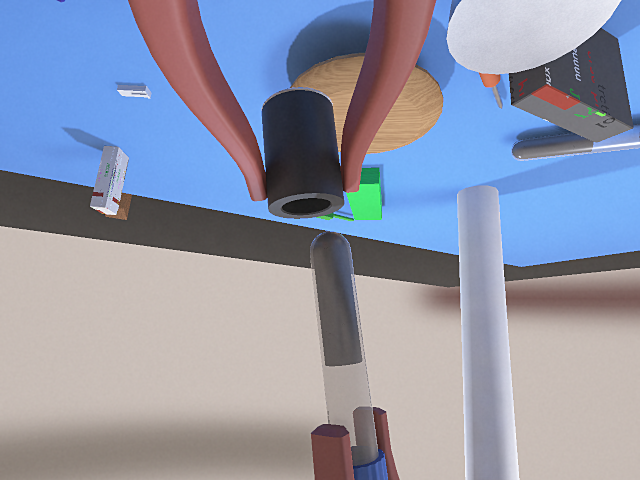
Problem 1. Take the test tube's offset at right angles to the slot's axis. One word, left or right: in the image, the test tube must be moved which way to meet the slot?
left
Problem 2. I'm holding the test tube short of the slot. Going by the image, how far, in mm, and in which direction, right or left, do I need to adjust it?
9.1 mm, left
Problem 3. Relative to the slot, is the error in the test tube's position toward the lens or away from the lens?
Away from the lens
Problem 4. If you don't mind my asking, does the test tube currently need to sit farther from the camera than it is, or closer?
closer
